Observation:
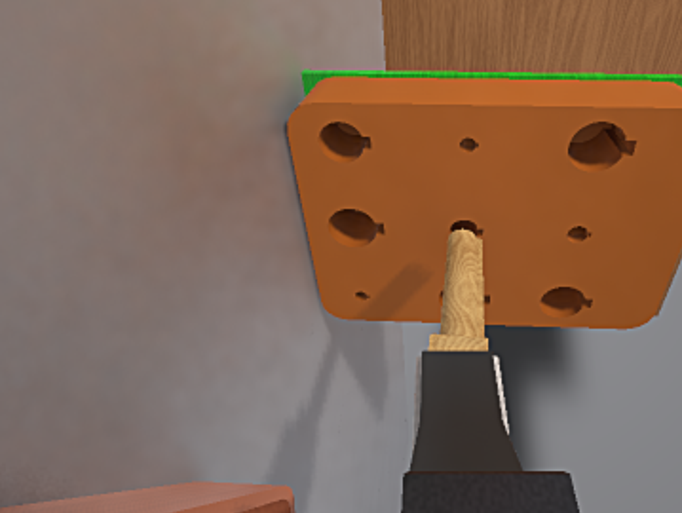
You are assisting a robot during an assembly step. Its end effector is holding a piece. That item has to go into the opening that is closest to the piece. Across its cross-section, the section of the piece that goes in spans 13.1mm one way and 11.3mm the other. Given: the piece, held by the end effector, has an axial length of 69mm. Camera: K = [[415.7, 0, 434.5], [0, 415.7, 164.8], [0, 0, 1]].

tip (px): (462, 240)
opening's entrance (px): (463, 231)
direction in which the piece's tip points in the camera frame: [0.08, -0.50, 0.86]
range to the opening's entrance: 17.2 cm
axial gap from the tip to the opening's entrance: 9 mm
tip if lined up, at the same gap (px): (464, 247)
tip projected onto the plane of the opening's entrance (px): (462, 225)
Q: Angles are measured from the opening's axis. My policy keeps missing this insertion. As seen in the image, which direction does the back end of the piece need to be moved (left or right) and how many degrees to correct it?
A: Right, 2 degrees
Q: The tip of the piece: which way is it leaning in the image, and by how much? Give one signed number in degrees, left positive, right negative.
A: -2°
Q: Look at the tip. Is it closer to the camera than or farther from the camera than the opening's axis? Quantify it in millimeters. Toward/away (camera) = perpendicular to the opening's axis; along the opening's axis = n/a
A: closer, 3 mm
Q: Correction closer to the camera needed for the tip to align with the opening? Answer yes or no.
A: no
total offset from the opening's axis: 3 mm
